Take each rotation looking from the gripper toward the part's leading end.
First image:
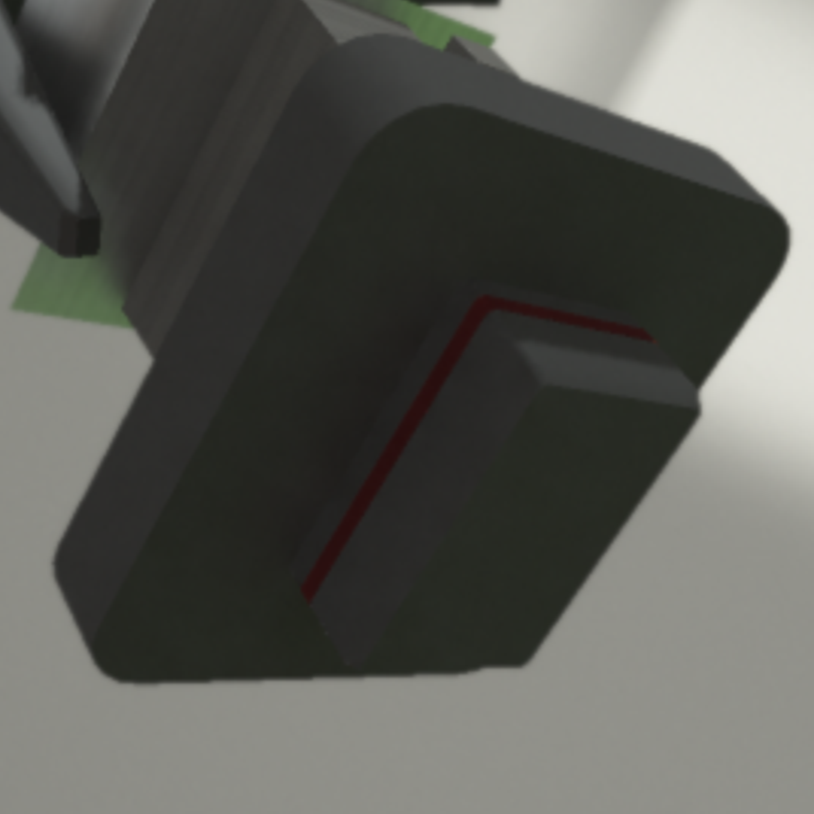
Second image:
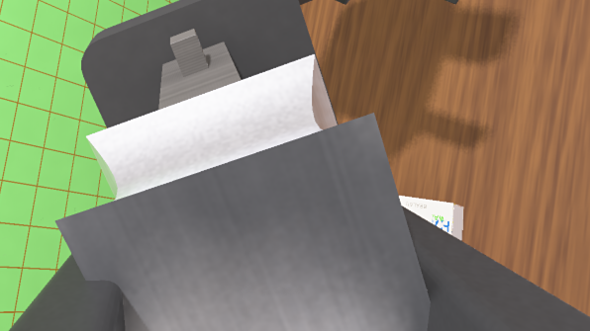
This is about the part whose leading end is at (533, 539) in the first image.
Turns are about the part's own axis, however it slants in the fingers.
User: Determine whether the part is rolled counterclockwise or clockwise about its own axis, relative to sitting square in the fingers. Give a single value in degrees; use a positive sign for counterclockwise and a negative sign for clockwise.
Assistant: 18
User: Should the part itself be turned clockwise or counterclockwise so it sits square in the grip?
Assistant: clockwise
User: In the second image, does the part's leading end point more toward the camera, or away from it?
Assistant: away
